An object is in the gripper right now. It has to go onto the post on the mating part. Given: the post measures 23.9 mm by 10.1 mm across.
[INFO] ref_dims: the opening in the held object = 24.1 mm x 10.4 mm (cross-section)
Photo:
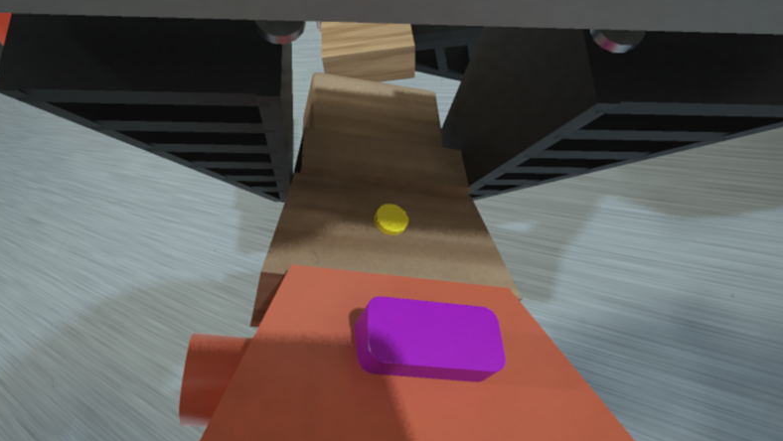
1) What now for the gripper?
Swing the object's tail end 3° to the near side, pivoting on its leading end. Twist it 20° counterclockwise, as seen from its tail end. Move the object 0.1 cm right and 0.2 cm to the far side. Then push it straight on.
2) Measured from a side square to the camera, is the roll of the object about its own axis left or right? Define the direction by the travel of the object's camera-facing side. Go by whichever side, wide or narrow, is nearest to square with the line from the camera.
Right
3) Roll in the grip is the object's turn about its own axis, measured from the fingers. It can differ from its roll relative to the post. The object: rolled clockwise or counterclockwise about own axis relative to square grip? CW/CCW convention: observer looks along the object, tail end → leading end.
Clockwise
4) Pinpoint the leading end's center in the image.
(367, 105)
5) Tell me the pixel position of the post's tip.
(369, 67)
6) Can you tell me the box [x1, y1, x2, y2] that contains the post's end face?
[321, 45, 414, 88]
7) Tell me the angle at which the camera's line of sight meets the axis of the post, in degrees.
37
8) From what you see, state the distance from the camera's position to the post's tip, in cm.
13.8 cm
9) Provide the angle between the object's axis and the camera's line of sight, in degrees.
44
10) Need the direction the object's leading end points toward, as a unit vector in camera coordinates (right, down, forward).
[0.02, -0.82, 0.57]
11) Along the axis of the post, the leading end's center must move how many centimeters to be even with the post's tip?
1.7 cm
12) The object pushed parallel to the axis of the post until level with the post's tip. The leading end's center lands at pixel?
(363, 61)
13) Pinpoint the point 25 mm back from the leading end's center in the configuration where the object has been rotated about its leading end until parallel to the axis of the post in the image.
(374, 184)
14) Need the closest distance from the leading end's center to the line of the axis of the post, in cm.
0.2
